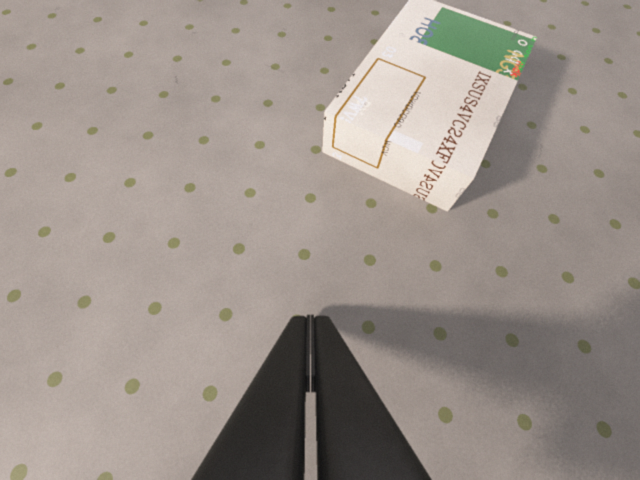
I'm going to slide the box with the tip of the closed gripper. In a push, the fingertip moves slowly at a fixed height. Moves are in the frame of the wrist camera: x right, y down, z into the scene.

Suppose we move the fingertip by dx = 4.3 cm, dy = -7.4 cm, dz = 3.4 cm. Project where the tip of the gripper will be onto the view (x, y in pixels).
[402, 145]

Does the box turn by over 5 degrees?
No.
